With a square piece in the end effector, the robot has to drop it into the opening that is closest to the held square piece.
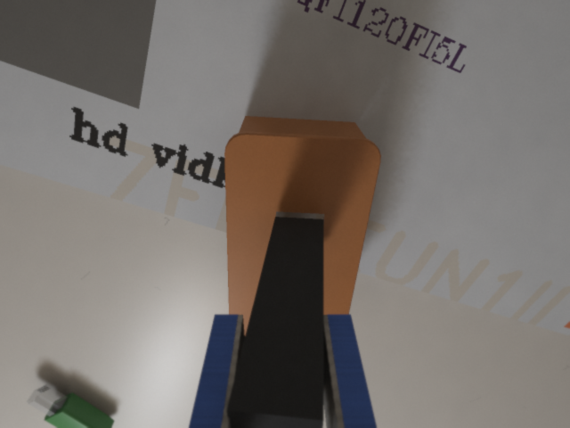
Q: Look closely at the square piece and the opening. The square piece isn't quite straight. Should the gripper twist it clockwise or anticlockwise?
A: clockwise
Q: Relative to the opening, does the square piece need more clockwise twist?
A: Yes.
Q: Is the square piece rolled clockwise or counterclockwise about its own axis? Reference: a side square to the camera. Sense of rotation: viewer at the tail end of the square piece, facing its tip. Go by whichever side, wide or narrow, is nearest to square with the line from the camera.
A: counterclockwise
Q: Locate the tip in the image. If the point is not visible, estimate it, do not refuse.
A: (298, 238)
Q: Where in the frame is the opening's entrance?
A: (298, 233)
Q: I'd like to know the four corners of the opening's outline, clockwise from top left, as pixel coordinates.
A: (276, 211), (325, 214), (319, 254), (273, 252)
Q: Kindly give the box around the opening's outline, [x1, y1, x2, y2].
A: [273, 211, 325, 254]
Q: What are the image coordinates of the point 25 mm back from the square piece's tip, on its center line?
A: (292, 289)
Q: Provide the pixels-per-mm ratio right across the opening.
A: 2.9
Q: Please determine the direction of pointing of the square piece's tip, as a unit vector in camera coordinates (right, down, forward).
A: [0.11, -0.48, 0.87]
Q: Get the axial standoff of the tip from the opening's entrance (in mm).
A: 2.8
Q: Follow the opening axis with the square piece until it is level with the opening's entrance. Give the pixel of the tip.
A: (298, 233)
